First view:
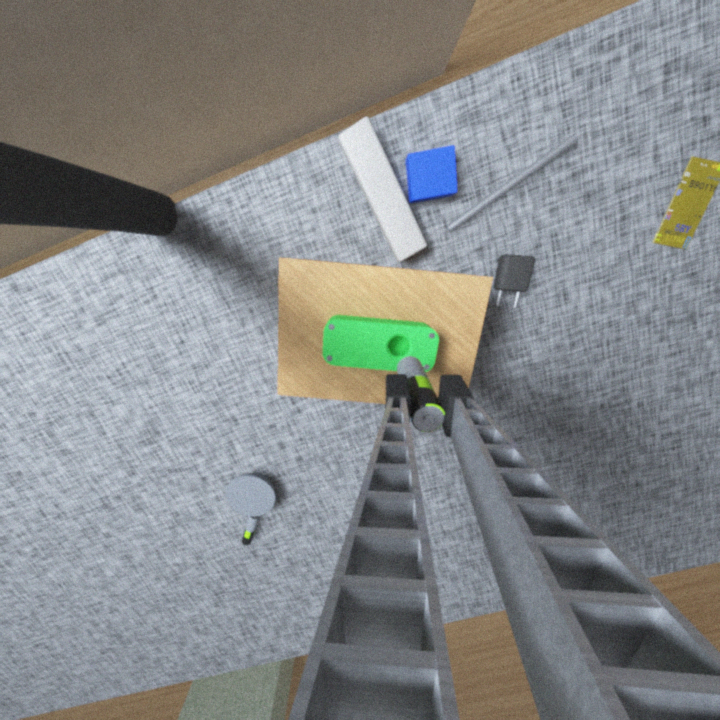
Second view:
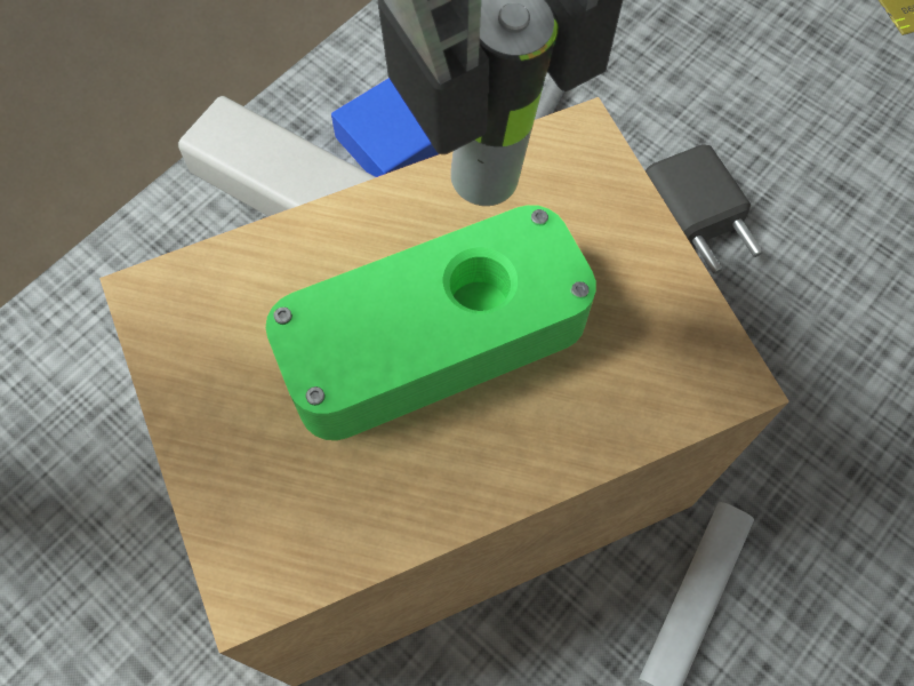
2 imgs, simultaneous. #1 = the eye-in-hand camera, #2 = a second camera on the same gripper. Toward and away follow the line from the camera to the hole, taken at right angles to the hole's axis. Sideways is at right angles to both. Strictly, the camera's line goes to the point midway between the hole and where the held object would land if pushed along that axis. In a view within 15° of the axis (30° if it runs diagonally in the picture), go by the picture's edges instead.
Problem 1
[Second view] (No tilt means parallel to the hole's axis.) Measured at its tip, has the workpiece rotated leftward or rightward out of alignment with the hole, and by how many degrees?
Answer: Leftward, 4°
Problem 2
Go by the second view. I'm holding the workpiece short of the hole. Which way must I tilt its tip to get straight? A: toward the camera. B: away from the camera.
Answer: A
